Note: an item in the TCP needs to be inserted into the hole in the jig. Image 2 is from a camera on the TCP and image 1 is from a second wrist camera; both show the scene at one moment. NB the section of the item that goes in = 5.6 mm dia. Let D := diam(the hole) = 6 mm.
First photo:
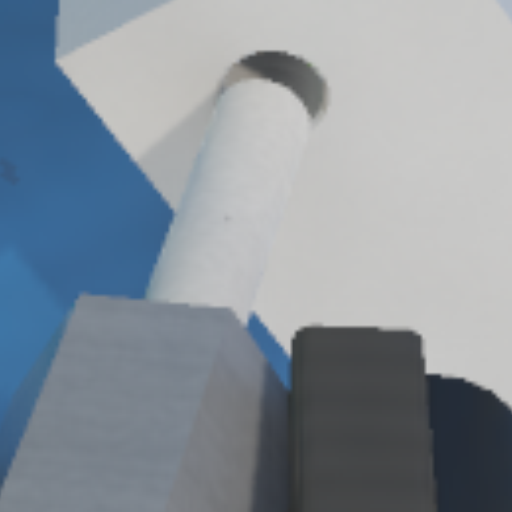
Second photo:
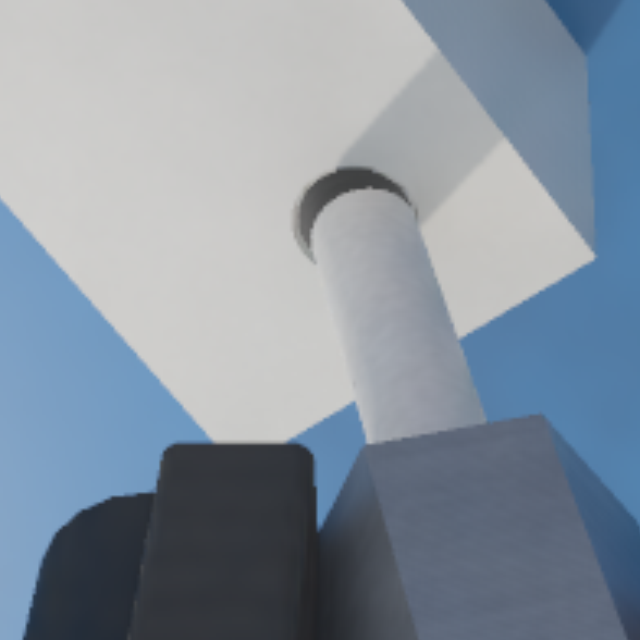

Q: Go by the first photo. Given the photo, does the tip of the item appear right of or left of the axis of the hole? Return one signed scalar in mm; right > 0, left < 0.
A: -0.6
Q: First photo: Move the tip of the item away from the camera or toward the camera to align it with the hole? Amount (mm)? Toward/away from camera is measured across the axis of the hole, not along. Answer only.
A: 0.2 mm toward
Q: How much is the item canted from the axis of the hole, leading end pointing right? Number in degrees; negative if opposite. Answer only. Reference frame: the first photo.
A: 11
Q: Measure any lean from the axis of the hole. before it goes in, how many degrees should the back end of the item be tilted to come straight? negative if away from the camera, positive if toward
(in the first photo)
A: -3°
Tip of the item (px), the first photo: [262, 120]
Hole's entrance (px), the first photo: [271, 97]
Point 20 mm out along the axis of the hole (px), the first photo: [277, 318]
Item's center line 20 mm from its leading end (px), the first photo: [190, 324]
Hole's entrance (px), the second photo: [355, 222]
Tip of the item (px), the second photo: [364, 235]
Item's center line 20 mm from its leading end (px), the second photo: [435, 457]
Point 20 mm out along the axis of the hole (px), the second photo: [335, 428]
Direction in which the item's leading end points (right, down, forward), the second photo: [-0.20, -0.57, 0.80]
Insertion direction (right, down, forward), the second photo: [0.00, -0.54, 0.84]
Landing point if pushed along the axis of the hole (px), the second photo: [366, 217]
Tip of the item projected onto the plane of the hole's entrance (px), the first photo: [261, 100]
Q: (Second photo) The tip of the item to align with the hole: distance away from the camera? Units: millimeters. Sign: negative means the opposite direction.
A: 0.3
